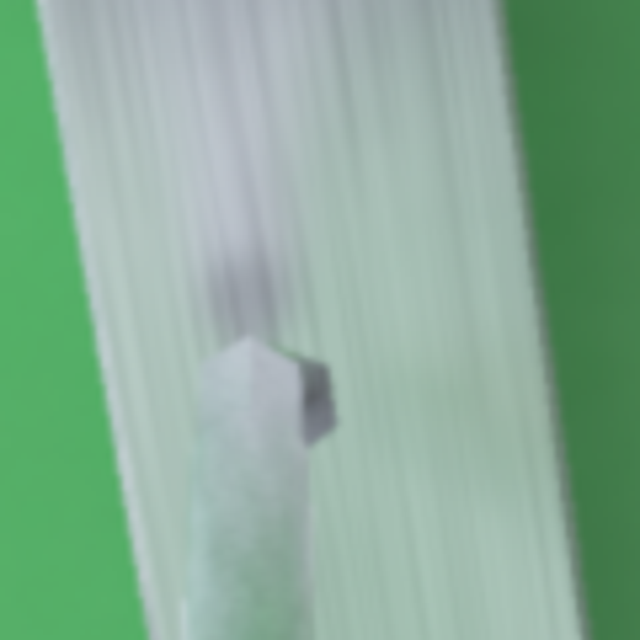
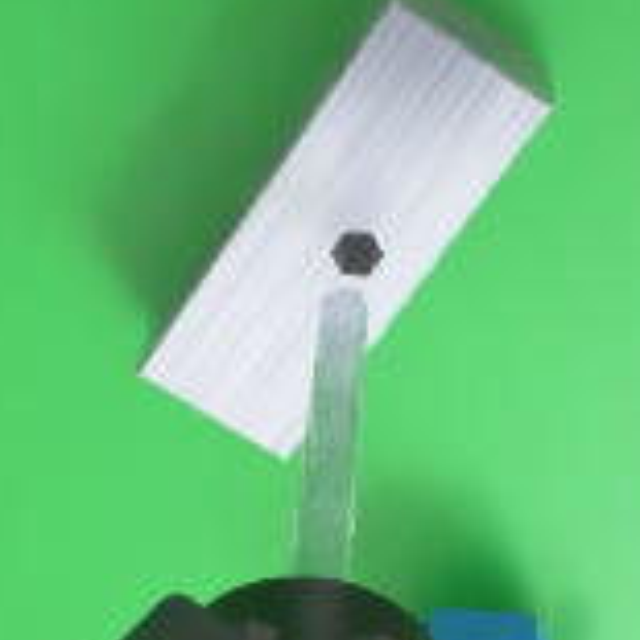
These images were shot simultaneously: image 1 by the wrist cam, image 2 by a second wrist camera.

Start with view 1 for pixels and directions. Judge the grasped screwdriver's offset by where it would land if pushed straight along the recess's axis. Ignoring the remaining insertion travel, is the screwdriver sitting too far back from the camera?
No.
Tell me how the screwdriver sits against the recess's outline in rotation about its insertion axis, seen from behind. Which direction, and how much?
Clockwise, 10 degrees
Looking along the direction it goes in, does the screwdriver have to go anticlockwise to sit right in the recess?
Yes
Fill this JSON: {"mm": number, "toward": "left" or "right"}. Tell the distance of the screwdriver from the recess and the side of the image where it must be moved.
{"mm": 1.3, "toward": "right"}
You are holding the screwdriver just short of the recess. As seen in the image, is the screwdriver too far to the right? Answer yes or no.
No
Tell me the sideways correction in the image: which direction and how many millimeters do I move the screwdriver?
Right, 1.3 mm
